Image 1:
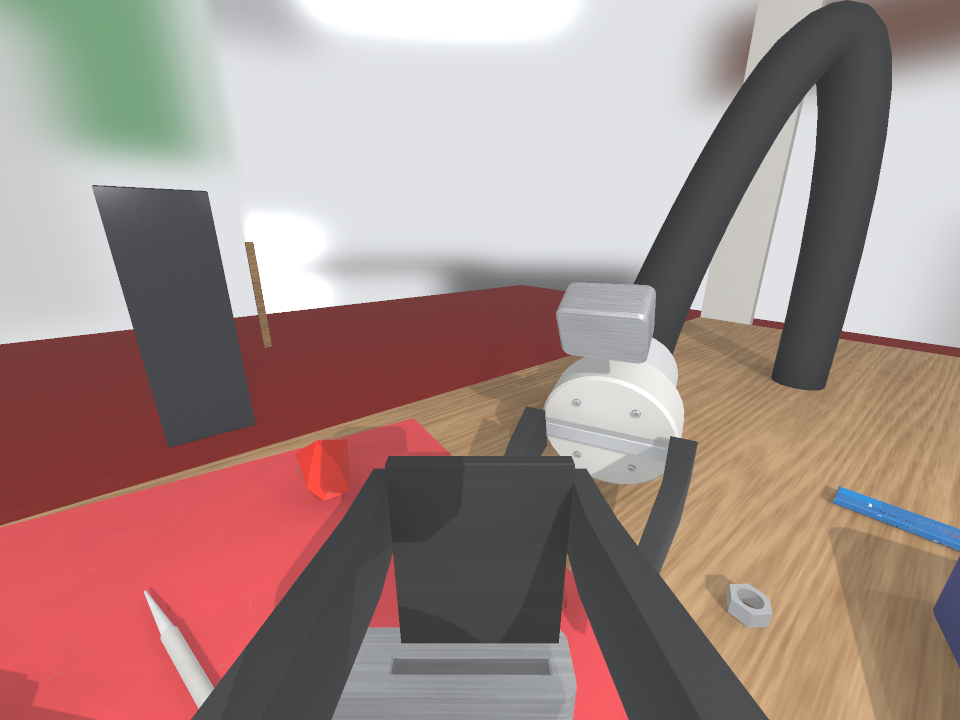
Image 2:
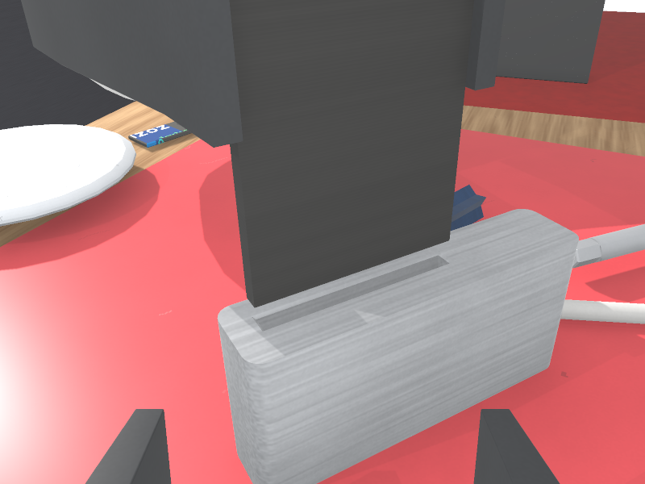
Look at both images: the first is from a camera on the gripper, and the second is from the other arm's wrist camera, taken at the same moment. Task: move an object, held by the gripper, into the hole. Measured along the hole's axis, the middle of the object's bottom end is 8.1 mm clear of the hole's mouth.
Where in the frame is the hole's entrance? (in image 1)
[470, 664]

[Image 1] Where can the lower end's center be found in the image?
[479, 637]

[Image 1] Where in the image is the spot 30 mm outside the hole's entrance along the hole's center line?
[469, 593]

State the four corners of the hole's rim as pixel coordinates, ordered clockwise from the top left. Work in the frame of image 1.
[393, 657], [548, 657], [550, 672], [390, 672]

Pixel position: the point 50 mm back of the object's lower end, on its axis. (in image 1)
[480, 507]

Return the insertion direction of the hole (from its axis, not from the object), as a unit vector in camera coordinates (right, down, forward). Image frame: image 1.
[0.00, 0.95, 0.32]

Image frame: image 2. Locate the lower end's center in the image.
[354, 267]

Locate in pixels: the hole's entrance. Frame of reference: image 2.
[358, 287]

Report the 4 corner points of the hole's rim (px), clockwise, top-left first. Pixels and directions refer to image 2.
[255, 317], [438, 252], [450, 261], [264, 328]

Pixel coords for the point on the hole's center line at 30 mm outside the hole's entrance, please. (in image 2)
[360, 167]

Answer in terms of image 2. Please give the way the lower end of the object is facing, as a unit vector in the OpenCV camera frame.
[0.02, 0.86, 0.52]

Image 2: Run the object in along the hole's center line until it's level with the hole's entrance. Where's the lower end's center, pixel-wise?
[354, 297]

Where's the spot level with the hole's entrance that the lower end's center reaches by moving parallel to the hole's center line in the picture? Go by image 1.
[479, 655]

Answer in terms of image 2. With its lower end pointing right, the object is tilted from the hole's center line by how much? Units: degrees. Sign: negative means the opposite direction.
0.0

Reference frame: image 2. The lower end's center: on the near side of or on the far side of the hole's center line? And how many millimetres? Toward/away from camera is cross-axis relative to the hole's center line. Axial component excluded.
Near side, 4.0 mm

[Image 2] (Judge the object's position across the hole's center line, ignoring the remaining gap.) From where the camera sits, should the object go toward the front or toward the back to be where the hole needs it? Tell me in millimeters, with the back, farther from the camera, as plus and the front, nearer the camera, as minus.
+4.0 mm
